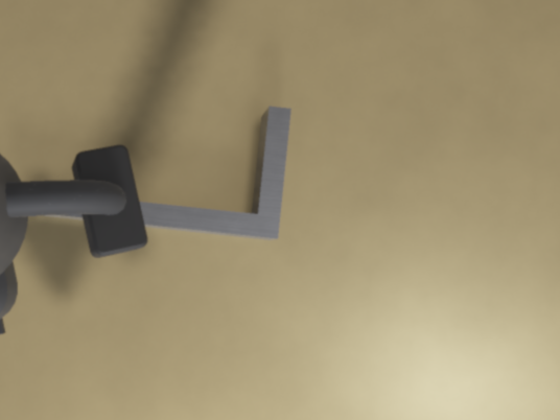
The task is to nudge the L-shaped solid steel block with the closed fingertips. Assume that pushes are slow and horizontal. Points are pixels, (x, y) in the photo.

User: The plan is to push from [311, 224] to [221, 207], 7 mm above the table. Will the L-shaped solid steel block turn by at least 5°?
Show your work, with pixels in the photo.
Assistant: In the photo, it goes mostly left.
The center of mass is at [187, 200].
The push's line passes through the center of mass.
Pushing left, through the center of mass, slides it with almost no turn.
Answer: No
